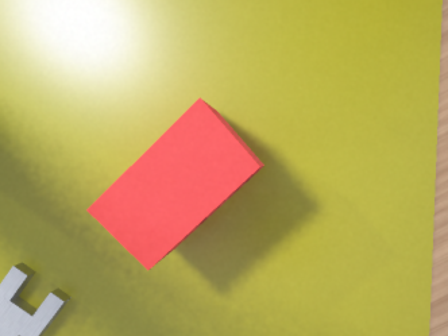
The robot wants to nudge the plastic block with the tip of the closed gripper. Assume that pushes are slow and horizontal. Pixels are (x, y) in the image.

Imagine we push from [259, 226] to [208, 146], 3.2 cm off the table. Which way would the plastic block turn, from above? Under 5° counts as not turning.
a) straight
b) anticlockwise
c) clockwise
b
